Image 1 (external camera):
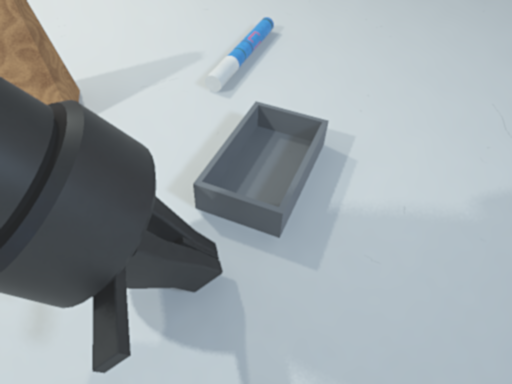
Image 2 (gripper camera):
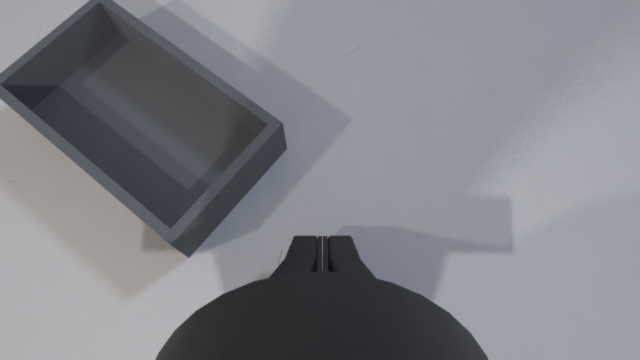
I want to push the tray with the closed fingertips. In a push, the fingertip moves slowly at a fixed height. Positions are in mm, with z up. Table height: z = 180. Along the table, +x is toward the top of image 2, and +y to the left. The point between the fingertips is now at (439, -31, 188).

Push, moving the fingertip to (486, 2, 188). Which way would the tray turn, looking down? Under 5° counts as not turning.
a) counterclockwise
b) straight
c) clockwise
a
